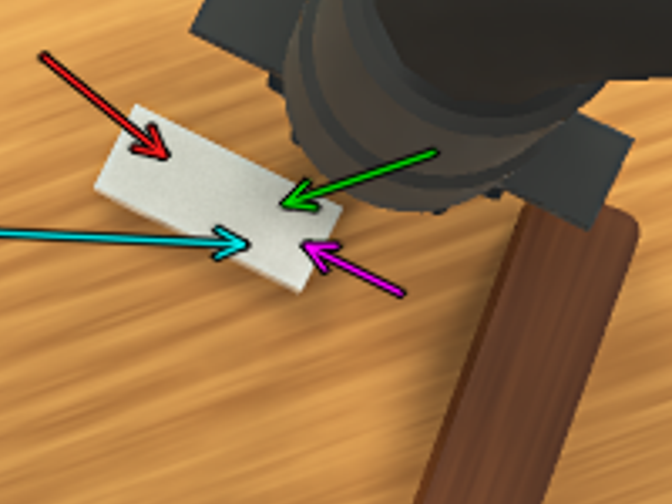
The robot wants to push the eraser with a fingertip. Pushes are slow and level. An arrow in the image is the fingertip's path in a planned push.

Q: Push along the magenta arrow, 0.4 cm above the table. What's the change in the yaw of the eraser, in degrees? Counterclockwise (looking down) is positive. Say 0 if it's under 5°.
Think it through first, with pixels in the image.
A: The push goes from (401, 293) to (306, 246).
In the image, it goes mostly left.
The center of mass is at (217, 199).
The push's line passes through the center of mass.
Pushing left, through the center of mass, slides it with almost no turn.
Answer: 0
